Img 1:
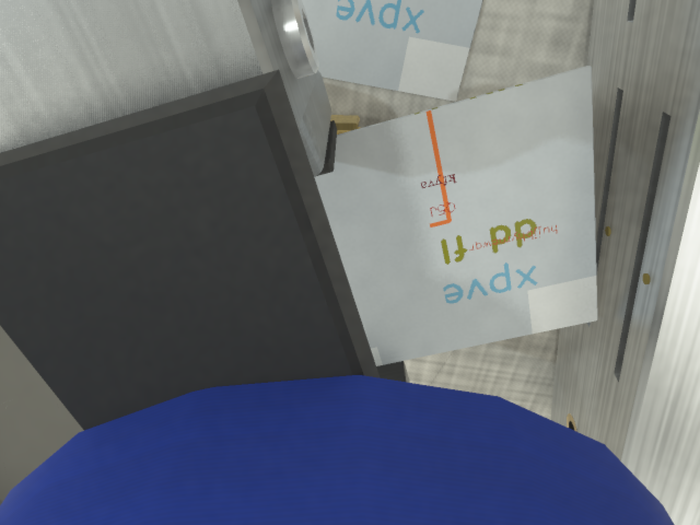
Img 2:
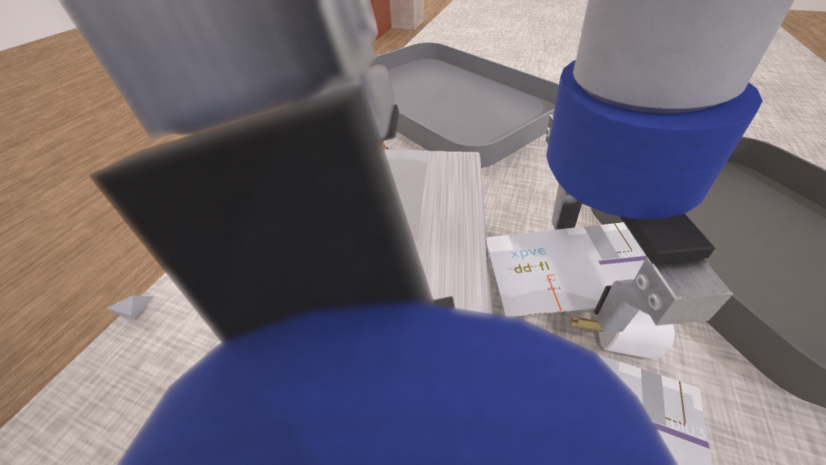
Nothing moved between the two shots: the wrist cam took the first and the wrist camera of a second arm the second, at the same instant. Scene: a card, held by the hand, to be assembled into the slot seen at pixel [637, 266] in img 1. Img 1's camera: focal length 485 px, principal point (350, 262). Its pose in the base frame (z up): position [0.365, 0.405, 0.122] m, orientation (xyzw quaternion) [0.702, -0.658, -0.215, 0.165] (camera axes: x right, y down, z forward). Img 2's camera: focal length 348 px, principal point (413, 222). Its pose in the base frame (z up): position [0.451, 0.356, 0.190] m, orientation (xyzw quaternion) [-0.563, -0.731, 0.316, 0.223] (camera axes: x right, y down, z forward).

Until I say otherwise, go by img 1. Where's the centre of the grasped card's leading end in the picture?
(594, 209)
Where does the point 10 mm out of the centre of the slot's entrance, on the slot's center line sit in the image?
(580, 270)
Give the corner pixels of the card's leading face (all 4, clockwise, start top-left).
(589, 73), (592, 74), (598, 315), (596, 312)
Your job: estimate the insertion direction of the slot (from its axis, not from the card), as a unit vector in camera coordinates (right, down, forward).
[0.99, -0.07, -0.14]
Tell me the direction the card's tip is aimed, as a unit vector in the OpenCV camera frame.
[0.96, -0.23, -0.13]
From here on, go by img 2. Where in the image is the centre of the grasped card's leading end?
(494, 273)
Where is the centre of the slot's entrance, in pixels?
(485, 251)
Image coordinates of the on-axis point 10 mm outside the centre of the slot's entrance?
(503, 252)
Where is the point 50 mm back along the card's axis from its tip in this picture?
(586, 263)
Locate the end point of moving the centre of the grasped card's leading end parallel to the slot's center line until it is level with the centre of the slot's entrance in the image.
(484, 272)
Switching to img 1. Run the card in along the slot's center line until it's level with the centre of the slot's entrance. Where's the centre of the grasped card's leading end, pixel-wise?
(625, 207)
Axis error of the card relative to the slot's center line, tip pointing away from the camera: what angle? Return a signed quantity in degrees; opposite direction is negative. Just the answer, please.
0
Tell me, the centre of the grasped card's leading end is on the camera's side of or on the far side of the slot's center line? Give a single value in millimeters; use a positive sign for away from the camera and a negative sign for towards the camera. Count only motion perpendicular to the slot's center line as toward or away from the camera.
+3
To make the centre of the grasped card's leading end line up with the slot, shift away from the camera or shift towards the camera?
Towards
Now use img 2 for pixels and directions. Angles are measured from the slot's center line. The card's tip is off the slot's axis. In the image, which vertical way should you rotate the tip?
Up
